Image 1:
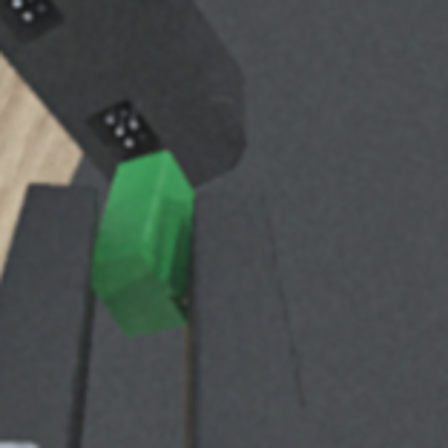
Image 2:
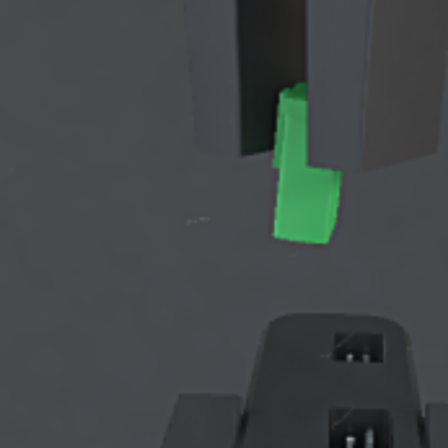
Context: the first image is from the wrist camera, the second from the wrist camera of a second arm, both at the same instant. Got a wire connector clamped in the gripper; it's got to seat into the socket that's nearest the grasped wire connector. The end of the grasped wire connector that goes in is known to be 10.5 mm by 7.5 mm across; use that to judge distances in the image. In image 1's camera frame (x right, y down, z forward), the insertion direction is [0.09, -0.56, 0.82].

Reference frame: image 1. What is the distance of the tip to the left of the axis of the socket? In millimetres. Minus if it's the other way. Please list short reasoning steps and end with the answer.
Tip at [160, 186], socket at [125, 134]
Gap along the axis ≈ 18.2 mm
Pushed straight in, it lands at [168, 104]
Its miss has a component of 39.0 px to the right
Scale that way ≈ 6.88 px/mm
Offset = 39.0 / 6.88 = 5.7 mm
=> -5.7

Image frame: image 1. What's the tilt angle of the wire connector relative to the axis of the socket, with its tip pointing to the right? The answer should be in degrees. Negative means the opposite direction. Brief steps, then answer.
Tip at [160, 186]
10 mm back along its center line: [147, 239]
If it were straight, that would be at [155, 239]
The difference has a component of 7.9 px to the left
At about 8.25 px/mm, that's 7.9 / 8.25 = 1.0 mm
Its tail end leans asin(1.0 / 10) = 6° that way, so its tip points to the right
=> 6

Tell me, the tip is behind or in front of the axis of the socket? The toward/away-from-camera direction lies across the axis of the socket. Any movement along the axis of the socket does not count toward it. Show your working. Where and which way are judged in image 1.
Image 1: tip at [160, 186], socket at [125, 134]
Image 2: tip at [305, 230], socket at [358, 346]
Let g be the gap along the axis, d the offset away from image 1's camera, and s the offset to the right in image 1
s ≈ 5.7 mm
In image 1 it looks 6.0 mm out along the axis: 0.61 g + 0.79 d - 0.02 s = 6.0
In image 2 it looks 16.1 mm out along the axis: 0.92 g + 0.32 d + 0.24 s = 16.1
Solving: g = 18.2 mm, d = -6.3 mm
=> in front

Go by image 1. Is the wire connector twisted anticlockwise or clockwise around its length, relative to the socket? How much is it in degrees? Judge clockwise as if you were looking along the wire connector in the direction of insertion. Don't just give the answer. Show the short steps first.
Across its tip, its midline runs from [135, 193] to [186, 179]
Matched to the socket, that would run from [136, 195] to [185, 177]
So it's rolled about 6° clockwise
=> clockwise, 6°

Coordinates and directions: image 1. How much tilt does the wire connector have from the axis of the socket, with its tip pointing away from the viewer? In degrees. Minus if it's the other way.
-1

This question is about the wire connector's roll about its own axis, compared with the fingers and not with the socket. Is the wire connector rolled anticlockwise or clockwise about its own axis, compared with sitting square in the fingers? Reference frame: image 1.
anticlockwise

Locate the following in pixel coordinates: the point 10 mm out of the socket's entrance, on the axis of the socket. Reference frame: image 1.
[119, 177]

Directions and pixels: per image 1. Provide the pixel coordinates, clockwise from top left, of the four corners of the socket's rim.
[82, 119], [127, 97], [168, 149], [123, 169]

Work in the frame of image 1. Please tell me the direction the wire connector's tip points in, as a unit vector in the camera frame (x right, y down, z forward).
[0.18, -0.56, 0.81]

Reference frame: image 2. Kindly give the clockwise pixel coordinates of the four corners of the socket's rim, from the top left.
[332, 332], [383, 333], [386, 362], [331, 360]

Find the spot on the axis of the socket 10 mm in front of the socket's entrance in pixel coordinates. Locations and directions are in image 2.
[361, 284]

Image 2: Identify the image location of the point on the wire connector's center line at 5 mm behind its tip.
[308, 197]

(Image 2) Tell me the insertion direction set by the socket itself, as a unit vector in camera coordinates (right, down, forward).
[-0.02, 0.94, 0.34]

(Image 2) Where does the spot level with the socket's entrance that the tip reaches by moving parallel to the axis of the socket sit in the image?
[302, 348]

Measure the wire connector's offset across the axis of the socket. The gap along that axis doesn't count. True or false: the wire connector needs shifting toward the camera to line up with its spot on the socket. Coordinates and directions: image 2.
False

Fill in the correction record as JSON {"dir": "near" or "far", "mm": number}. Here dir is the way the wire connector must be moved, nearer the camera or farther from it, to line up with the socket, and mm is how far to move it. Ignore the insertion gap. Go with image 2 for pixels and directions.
{"dir": "far", "mm": 1.4}

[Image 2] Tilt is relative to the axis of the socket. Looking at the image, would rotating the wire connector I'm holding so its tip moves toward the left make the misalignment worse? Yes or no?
Yes

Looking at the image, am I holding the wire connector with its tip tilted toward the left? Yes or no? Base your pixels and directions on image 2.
Yes
